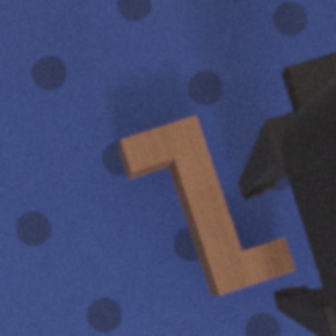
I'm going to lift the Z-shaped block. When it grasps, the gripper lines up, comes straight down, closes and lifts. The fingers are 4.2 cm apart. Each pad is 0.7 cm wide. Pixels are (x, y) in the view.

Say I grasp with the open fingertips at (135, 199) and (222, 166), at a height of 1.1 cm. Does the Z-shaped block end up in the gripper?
Yes.
